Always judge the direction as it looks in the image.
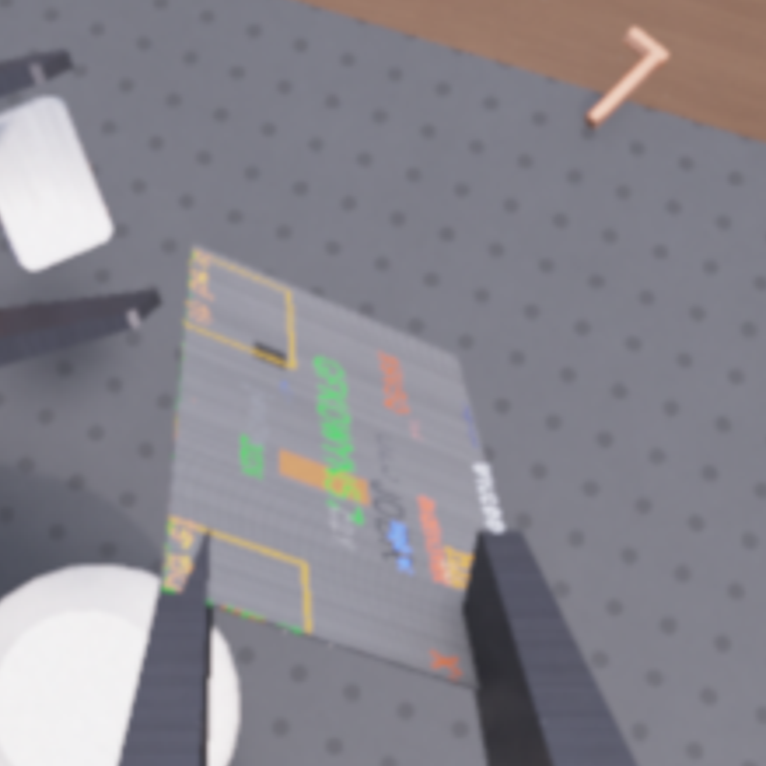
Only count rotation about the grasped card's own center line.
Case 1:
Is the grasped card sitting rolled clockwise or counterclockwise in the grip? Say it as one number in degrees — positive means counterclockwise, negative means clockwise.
-25

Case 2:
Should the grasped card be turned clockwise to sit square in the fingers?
No

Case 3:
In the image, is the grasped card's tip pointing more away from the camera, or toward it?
Away
